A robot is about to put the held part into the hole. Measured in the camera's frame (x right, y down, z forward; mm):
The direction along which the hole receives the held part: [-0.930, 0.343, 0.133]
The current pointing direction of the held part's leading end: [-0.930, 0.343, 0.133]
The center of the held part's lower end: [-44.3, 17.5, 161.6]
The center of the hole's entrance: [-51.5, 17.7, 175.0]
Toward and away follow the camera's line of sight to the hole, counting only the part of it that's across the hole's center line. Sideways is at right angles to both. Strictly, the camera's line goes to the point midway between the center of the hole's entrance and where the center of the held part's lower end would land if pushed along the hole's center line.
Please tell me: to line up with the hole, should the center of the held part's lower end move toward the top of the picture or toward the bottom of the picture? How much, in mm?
2 mm up
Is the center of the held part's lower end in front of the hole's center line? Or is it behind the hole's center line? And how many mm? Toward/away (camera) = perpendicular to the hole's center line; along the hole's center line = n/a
12 mm in front
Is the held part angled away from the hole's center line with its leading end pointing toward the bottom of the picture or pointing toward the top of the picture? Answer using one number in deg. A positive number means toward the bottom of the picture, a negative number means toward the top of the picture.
0
